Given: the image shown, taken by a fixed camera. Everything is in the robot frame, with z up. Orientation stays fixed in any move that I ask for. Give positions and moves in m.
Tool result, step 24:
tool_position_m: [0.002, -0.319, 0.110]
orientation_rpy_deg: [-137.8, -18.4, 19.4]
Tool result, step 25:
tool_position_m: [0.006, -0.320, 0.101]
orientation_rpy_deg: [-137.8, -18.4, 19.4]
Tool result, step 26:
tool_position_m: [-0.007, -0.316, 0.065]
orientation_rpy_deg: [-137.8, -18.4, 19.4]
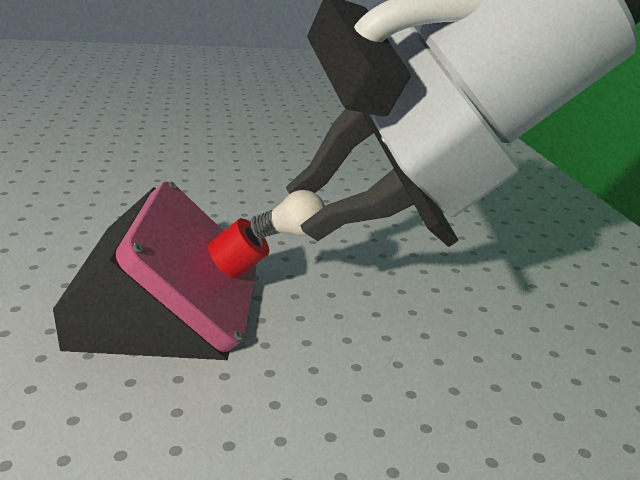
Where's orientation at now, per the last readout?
[-137.8, -18.4, 19.4]

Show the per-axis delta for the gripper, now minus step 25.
[-0.013, 0.004, -0.036]
